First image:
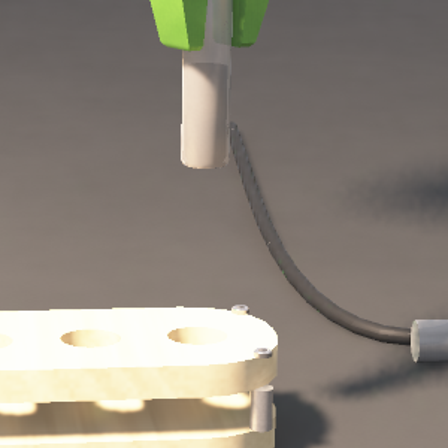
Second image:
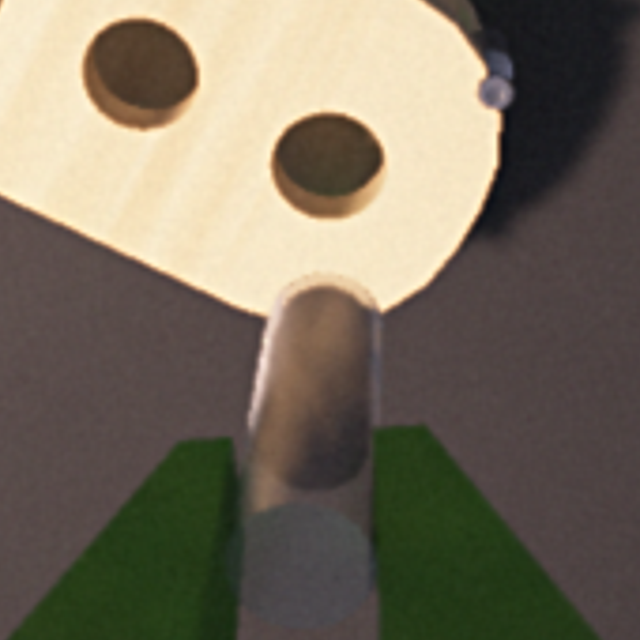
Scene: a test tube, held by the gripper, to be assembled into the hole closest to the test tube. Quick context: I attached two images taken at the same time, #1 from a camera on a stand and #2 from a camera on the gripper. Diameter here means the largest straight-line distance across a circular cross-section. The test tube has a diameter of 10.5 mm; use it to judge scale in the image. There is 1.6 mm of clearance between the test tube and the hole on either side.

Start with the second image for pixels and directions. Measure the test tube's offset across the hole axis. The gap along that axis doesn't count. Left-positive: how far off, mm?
-1.5 mm

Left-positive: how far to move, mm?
1.5 mm

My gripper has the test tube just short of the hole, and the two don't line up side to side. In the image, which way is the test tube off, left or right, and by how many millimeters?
Right, 1.5 mm
